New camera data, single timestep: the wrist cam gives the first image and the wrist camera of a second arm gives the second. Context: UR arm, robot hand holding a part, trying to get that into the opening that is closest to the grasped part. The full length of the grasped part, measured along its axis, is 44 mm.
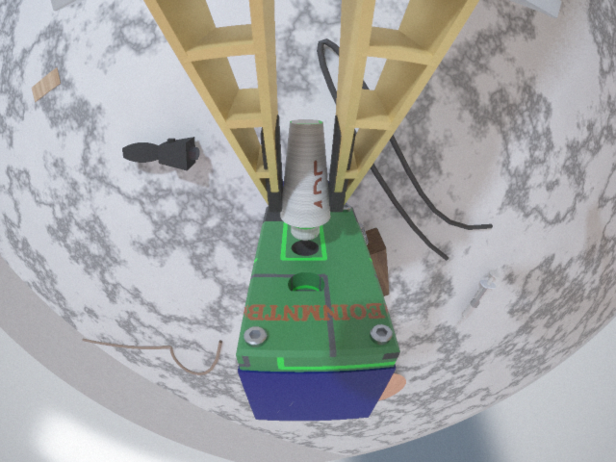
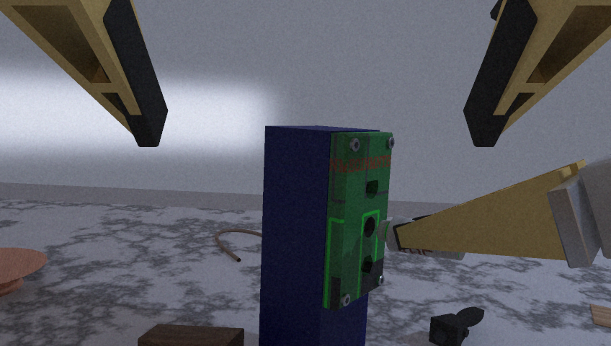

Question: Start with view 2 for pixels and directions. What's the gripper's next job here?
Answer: It's lined up and straight, so guide it straight in.

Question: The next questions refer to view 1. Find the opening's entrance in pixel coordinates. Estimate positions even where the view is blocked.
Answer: [305, 247]

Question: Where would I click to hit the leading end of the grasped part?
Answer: [305, 232]

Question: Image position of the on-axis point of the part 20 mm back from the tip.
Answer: [305, 186]

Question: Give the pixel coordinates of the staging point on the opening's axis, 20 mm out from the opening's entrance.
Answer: [305, 204]

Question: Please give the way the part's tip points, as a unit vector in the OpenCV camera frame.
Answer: [0.00, 0.86, 0.52]

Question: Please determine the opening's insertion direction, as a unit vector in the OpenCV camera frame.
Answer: [0.00, 0.86, 0.52]

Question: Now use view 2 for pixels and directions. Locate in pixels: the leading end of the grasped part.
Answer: [381, 229]

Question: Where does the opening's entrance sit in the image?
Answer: [369, 227]

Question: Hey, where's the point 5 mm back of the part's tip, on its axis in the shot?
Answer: [389, 231]

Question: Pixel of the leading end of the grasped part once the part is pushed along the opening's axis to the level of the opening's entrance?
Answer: [369, 227]

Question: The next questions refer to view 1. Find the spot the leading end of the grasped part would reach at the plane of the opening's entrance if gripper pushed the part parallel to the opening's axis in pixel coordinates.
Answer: [305, 247]
